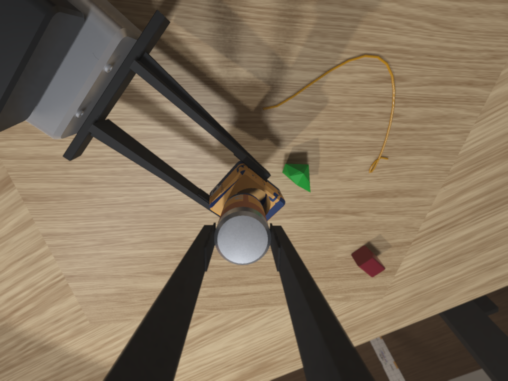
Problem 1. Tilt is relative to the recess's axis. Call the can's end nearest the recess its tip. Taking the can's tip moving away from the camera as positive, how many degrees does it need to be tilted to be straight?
-20°
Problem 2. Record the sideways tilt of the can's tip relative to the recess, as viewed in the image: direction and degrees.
Right, 3°
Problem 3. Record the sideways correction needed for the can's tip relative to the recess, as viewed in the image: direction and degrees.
Left, 3°
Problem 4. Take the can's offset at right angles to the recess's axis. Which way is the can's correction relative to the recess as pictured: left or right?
Right
